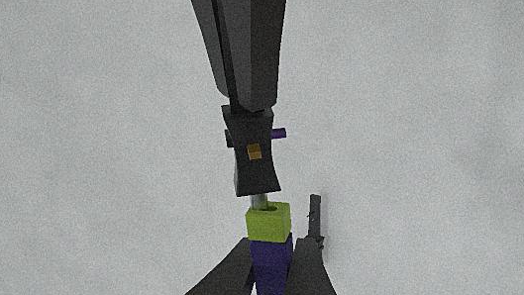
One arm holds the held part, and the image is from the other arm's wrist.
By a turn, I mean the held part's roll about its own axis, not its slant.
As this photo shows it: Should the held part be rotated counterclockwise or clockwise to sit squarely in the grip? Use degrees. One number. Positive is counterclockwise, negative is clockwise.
22
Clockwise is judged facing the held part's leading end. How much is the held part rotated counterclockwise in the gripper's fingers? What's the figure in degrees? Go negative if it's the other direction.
22
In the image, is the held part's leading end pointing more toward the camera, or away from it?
away
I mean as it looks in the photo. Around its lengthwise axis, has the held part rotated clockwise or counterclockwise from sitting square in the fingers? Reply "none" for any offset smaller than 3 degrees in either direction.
clockwise
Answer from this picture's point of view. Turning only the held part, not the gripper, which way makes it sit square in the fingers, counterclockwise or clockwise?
counterclockwise
